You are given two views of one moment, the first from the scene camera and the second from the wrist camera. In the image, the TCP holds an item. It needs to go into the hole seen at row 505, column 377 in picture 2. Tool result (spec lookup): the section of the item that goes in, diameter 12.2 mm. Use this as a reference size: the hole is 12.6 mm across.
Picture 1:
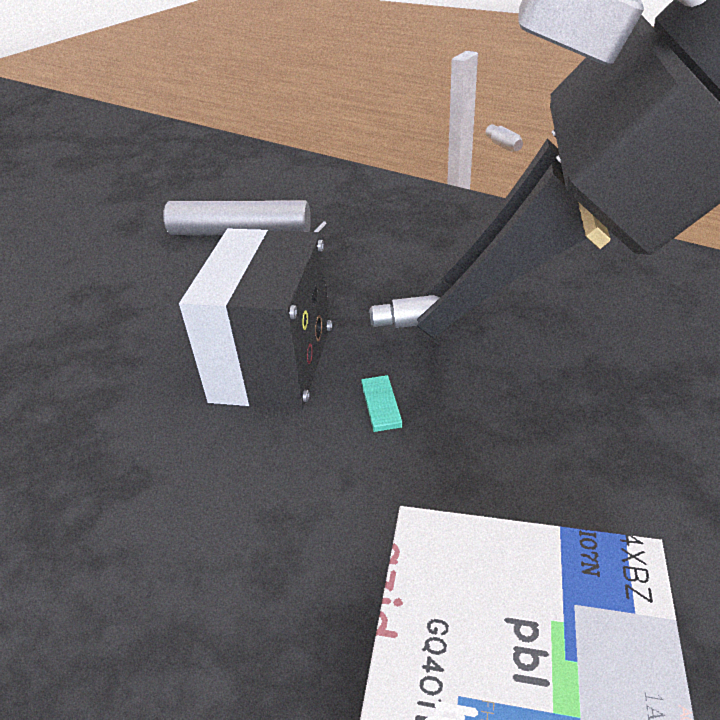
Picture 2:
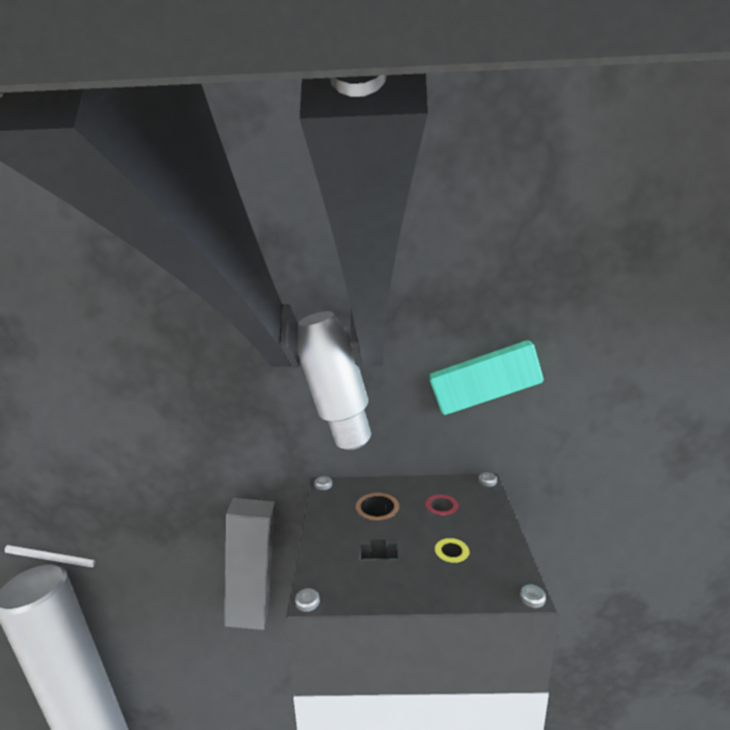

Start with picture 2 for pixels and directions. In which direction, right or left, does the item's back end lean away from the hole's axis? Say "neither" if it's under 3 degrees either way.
left
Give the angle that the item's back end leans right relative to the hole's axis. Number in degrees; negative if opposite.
-13
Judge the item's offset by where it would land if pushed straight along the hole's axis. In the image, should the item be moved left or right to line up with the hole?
Right
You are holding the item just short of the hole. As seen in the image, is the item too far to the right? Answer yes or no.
No
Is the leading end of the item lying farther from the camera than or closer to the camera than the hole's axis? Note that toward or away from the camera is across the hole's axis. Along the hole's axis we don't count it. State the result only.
closer
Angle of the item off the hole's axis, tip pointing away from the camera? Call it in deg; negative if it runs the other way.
2
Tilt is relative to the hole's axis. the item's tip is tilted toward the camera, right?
no
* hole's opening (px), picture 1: x=318, y=328
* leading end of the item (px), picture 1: x=370, y=316
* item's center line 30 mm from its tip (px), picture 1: x=421, y=310
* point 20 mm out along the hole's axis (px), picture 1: x=352, y=330
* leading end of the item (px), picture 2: x=354, y=442
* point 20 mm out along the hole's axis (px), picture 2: x=376, y=458
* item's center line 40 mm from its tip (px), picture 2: x=320, y=333
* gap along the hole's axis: 29.8 mm
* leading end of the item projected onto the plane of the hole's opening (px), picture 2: x=357, y=515
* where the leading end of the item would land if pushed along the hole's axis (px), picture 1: x=320, y=313
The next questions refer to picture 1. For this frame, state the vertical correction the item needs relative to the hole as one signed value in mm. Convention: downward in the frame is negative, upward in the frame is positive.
-8.4 mm
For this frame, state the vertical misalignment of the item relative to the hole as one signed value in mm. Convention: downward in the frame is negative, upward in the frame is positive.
+8.4 mm
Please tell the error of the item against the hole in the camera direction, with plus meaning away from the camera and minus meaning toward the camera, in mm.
+2.4 mm
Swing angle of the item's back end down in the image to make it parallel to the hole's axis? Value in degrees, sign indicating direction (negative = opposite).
10
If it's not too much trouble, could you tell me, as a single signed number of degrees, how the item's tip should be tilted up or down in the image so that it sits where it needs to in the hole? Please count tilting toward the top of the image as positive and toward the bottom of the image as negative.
+10°
